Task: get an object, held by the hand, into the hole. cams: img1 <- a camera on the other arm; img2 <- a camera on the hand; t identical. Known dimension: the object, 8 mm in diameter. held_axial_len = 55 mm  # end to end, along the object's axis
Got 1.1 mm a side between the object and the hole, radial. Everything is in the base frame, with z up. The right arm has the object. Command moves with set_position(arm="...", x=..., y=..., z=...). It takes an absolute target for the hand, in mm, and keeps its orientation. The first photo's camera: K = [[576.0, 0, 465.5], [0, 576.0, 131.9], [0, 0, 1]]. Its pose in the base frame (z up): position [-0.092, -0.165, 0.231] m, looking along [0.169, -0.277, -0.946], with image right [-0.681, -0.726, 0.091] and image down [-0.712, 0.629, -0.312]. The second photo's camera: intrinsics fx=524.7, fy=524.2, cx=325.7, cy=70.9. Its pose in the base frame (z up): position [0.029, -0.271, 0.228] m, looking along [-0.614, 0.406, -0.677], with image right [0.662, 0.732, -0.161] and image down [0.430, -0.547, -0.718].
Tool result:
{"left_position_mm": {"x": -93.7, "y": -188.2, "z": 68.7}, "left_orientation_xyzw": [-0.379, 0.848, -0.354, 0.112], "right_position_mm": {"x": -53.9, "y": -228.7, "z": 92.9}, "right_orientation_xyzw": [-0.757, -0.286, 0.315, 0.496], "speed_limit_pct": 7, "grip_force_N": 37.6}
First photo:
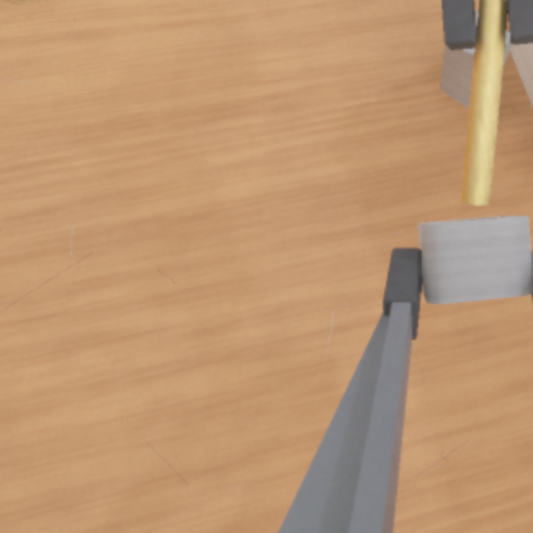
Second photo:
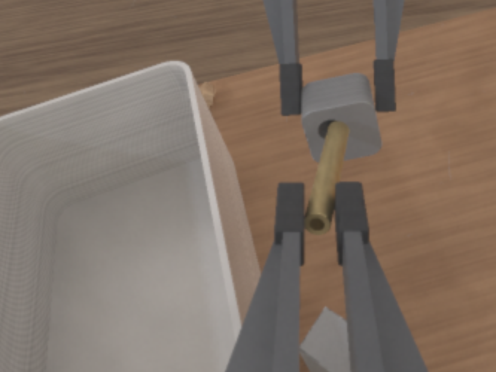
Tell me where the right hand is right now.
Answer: {"x": -53.9, "y": -228.7, "z": 92.9}
